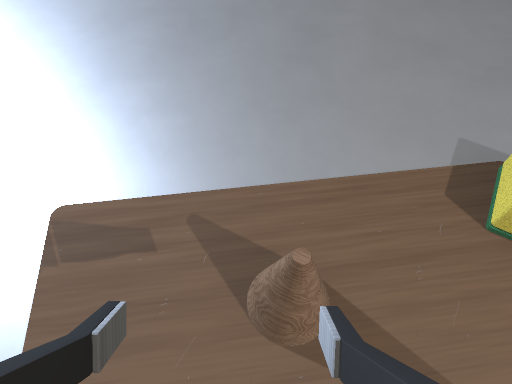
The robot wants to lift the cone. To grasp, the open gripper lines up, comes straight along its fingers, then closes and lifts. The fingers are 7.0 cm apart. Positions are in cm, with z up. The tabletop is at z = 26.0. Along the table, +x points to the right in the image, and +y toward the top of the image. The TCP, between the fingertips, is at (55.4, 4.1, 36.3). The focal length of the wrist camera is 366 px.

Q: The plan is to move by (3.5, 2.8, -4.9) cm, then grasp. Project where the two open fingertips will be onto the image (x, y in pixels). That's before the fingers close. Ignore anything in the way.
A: (231, 290) and (366, 293)

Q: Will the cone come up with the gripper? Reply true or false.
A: false

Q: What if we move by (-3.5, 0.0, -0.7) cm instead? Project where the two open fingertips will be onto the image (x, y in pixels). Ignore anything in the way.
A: (39, 322) and (224, 326)

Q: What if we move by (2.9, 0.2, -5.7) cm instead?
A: (217, 346) and (357, 349)

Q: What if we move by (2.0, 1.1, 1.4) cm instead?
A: (180, 275) and (380, 280)
